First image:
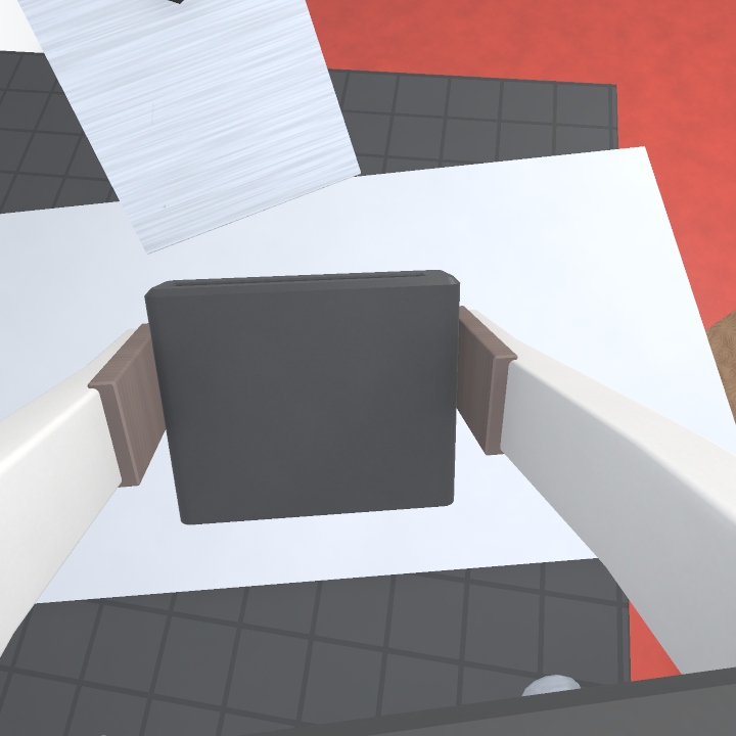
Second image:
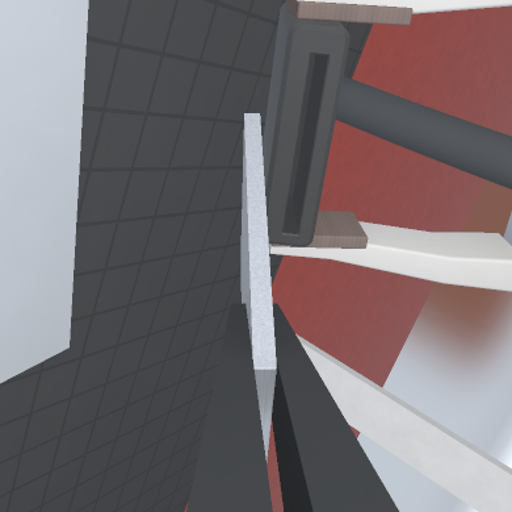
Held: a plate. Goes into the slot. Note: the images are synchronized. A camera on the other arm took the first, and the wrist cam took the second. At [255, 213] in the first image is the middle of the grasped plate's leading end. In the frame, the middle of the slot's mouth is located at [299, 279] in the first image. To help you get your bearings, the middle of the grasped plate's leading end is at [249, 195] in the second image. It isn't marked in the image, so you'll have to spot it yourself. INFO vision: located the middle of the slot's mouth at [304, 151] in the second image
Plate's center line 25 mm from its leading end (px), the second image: [251, 246]

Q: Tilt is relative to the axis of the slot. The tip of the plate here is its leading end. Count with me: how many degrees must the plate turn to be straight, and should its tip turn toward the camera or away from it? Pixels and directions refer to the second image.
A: 18 degrees, away from the camera.

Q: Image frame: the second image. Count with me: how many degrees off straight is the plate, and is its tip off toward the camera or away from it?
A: 18 degrees, toward the camera.
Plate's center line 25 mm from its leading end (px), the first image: [218, 122]
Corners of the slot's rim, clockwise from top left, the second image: [311, 53], [328, 55], [298, 235], [282, 233]
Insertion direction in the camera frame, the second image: [0.04, -0.49, 0.87]
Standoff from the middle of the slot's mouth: 17.2 mm
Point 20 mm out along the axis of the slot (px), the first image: [294, 200]

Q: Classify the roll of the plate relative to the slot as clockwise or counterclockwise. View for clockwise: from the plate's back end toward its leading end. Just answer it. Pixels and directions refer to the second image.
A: Counterclockwise

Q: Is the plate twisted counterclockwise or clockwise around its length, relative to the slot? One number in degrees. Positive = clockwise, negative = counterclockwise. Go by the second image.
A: -5

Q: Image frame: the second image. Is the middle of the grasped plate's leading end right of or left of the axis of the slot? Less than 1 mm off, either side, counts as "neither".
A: Left
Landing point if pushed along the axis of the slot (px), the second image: [249, 177]
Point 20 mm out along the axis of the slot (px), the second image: [308, 170]
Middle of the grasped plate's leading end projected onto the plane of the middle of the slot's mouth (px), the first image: [261, 273]

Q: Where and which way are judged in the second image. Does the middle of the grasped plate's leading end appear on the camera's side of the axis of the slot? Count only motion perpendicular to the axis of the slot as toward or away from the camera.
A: No
